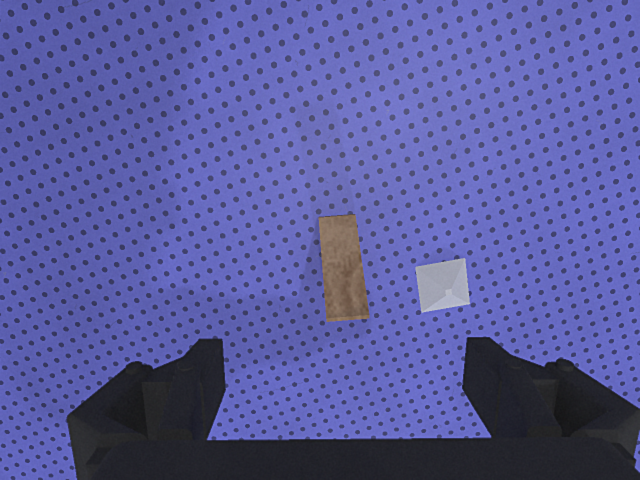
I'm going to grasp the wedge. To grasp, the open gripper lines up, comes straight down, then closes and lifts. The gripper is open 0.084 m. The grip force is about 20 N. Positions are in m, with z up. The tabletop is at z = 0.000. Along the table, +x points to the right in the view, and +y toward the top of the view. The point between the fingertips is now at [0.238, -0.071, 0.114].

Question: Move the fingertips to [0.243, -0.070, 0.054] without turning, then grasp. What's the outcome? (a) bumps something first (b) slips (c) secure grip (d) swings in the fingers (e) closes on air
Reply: e

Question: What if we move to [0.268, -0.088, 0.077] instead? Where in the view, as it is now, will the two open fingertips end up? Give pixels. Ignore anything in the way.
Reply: [311, 354] and [498, 353]

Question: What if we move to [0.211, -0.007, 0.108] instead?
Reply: [133, 178] and [392, 178]

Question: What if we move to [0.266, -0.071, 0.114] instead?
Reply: [305, 364] and [544, 363]

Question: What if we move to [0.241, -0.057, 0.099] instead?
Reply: [239, 310] and [462, 309]

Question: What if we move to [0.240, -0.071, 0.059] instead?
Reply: [253, 303] and [428, 302]

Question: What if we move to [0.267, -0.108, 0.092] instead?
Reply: [308, 413] and [505, 412]

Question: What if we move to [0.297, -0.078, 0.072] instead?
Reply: [376, 327] and [560, 327]

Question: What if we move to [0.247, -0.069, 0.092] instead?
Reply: [259, 331] and [468, 329]
